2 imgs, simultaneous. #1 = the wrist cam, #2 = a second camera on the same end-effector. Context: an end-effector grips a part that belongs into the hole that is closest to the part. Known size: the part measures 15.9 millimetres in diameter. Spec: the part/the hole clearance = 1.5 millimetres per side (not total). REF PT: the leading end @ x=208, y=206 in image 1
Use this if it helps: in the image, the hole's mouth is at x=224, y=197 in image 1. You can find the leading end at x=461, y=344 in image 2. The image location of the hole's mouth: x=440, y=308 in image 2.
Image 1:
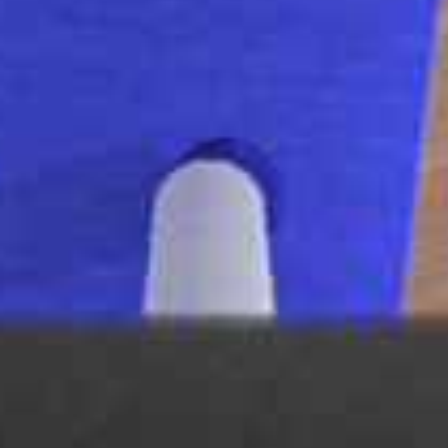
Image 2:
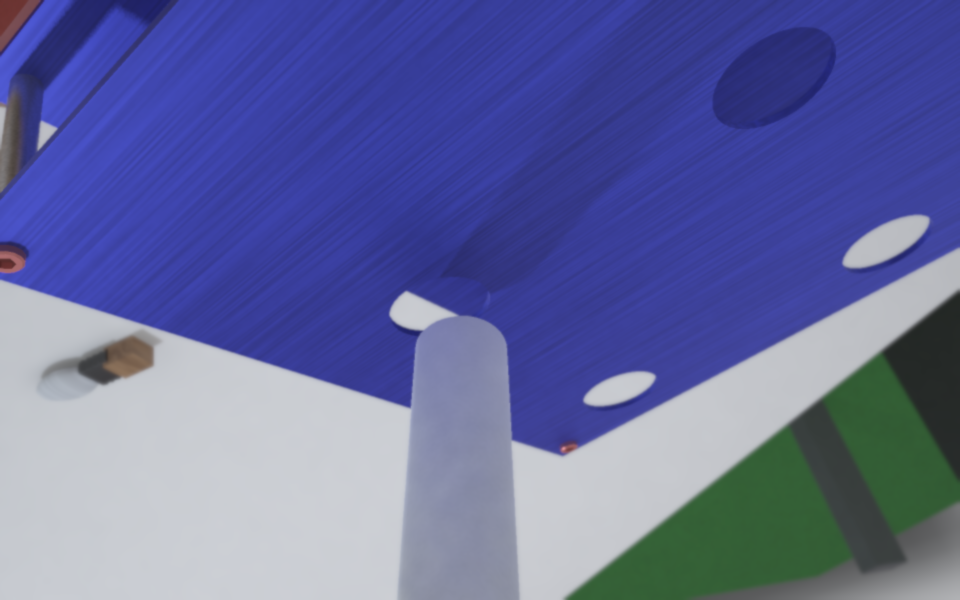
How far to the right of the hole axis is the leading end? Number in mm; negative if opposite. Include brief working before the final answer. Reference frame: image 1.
Leading end at x=208, y=206, hole at x=224, y=197
Gap along the axis ≈ 9.8 mm
Pushed straight in, it lands at x=205, y=201
Its miss has a component of 18.7 px to the left
Scale that way ≈ 6.3 px/mm
Offset = 18.7 / 6.3 = 3.0 mm
Answer: -3.0

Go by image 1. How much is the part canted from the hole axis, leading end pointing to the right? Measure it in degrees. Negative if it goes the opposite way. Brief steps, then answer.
Leading end at x=208, y=206
20 mm back along its center line: x=208, y=273
If it were straight, that would be at x=216, y=221
The difference has a component of 7.0 px to the left
At about 7.65 px/mm, that's 7.0 / 7.65 = 0.9 mm
Its back end leans asin(0.9 / 20) = 3° that way, so its leading end points to the right
Answer: 3

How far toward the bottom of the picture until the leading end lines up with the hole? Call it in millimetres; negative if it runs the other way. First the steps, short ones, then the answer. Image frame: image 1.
Leading end at x=208, y=206, hole at x=224, y=197
Gap along the axis ≈ 9.8 mm
Pushed straight in, it lands at x=205, y=201
Its miss has a component of 3.0 px toward the bottom of the picture
Scale that way ≈ 6.41 px/mm
Offset = 3.0 / 6.41 = 0.5 mm
Answer: -0.5

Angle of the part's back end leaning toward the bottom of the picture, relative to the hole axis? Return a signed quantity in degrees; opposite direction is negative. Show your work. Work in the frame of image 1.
Leading end at x=208, y=206
20 mm back along its center line: x=208, y=273
If it were straight, that would be at x=216, y=221
The difference has a component of 53.9 px toward the bottom of the picture
At about 7.7 px/mm, that's 53.9 / 7.7 = 7.0 mm
Its back end leans asin(7.0 / 20) = 20° that way, so its leading end points toward the top of the picture
Answer: 20
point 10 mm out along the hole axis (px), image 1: x=228, y=203
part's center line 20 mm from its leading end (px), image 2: x=460, y=430
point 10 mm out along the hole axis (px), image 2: x=451, y=353
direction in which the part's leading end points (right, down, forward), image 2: [-0.01, -0.64, 0.77]
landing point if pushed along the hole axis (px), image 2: x=449, y=299

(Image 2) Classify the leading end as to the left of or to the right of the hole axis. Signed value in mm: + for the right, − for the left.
2.0

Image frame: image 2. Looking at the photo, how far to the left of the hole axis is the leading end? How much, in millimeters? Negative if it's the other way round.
-2.0
